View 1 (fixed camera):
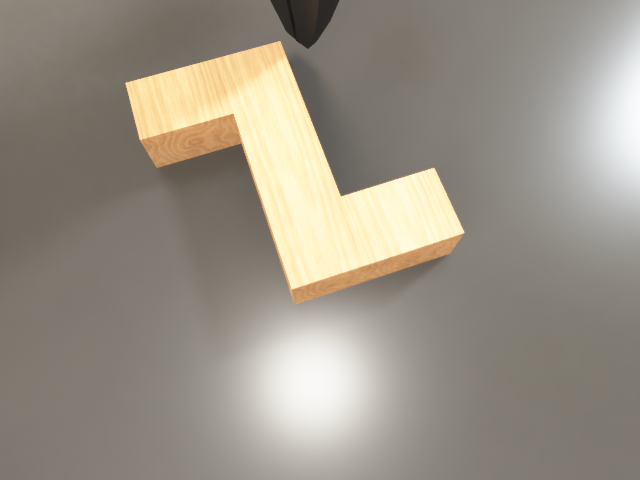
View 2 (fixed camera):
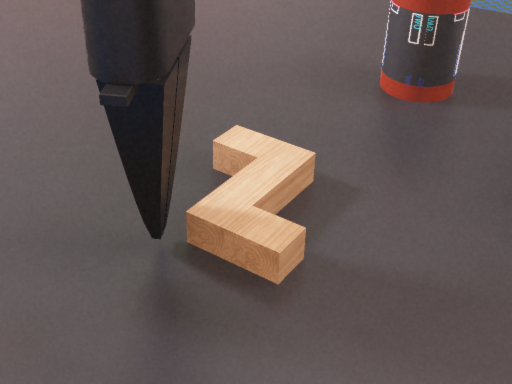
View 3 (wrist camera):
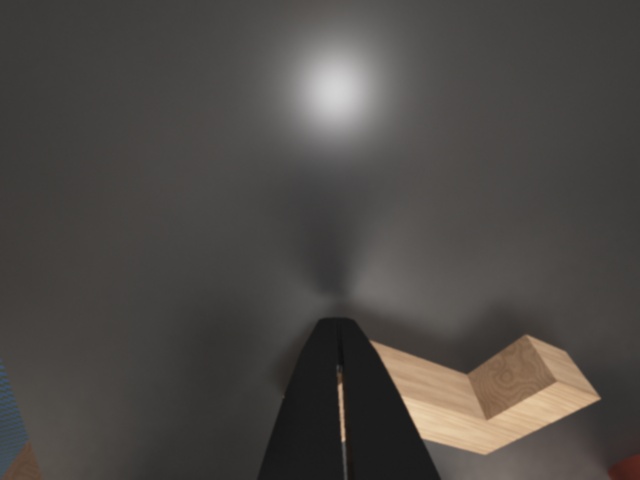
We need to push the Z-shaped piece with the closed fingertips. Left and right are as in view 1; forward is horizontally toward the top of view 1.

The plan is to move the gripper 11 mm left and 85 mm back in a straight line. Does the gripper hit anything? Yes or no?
Yes
